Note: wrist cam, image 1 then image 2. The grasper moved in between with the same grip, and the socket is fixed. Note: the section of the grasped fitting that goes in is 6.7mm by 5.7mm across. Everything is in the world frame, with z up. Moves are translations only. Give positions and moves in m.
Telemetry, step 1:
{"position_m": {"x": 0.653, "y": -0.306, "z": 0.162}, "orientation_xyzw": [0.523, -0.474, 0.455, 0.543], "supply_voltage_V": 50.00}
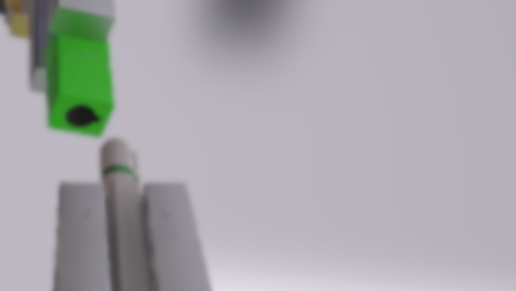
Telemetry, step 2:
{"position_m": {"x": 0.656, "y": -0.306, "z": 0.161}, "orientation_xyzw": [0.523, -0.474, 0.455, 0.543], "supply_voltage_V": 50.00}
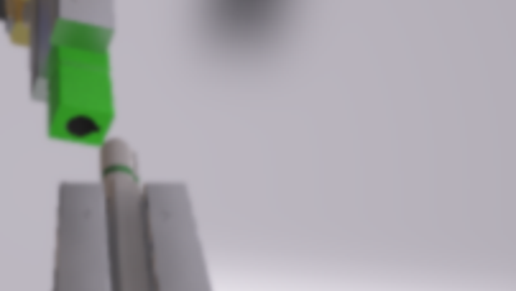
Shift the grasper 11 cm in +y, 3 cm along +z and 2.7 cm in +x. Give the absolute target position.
{"x": 0.683, "y": -0.196, "z": 0.191}
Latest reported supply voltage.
50.00 V
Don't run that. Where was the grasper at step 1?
{"x": 0.653, "y": -0.306, "z": 0.162}
